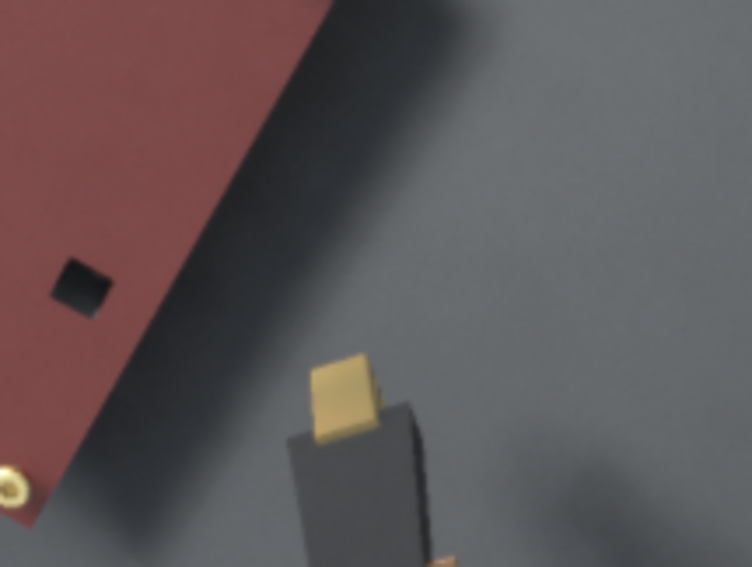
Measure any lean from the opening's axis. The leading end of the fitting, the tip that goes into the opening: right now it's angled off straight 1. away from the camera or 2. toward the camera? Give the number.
1

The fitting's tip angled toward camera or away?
away

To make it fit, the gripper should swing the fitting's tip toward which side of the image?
Right

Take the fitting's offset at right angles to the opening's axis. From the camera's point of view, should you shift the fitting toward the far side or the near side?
The far side

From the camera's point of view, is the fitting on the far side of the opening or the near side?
The near side

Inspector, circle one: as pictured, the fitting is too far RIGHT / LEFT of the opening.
Right

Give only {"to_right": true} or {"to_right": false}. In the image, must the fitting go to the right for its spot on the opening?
{"to_right": false}

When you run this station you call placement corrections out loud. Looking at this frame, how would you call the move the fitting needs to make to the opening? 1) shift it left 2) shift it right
1
